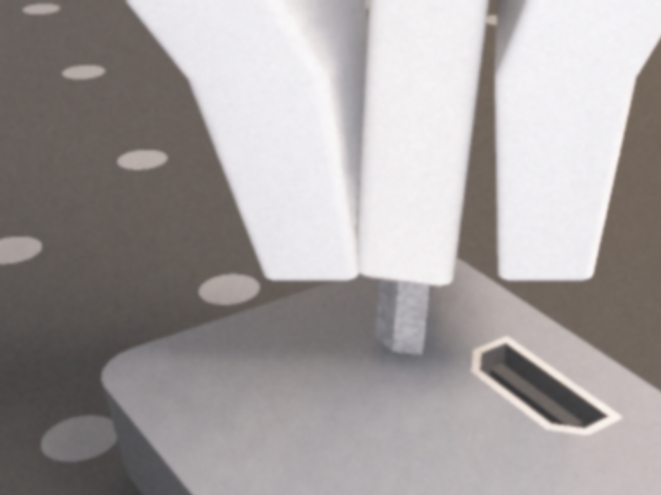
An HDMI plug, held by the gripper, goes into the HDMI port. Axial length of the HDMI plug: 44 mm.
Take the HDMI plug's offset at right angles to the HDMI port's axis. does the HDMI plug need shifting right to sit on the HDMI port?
yes
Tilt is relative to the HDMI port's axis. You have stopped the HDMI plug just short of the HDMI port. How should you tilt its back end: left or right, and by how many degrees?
Left, 6°
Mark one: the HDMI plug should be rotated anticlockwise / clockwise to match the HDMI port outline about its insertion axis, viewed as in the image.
anticlockwise
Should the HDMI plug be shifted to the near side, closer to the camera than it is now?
Yes
